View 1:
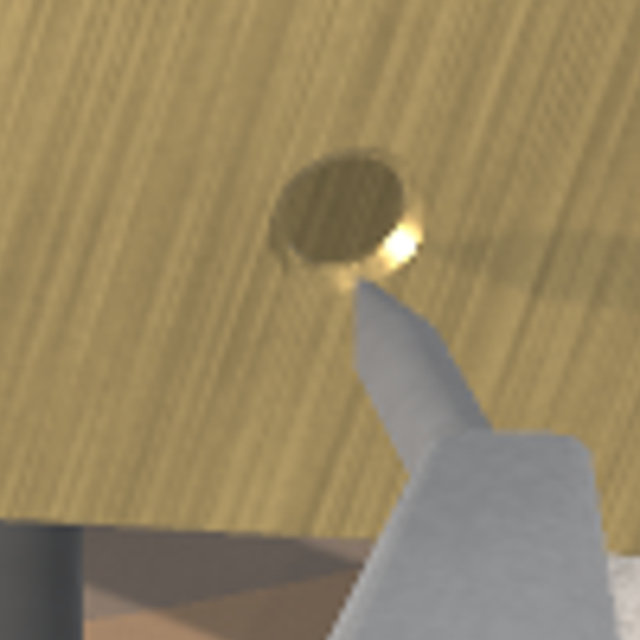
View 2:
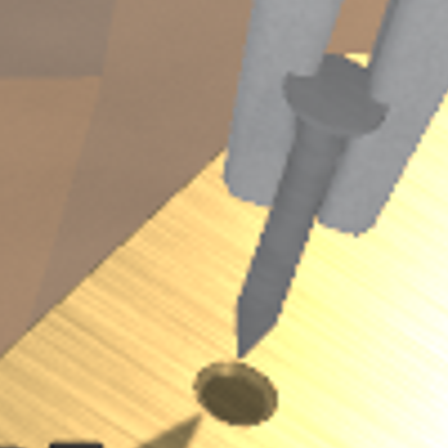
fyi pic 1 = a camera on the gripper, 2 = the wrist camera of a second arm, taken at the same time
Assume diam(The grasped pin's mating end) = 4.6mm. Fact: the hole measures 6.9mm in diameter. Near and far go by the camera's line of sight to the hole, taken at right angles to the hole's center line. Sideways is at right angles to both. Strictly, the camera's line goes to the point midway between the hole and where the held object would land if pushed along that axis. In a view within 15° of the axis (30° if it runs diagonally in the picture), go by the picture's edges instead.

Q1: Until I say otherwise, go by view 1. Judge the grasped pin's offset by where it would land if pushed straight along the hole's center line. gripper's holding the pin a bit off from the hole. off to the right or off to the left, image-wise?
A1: to the left
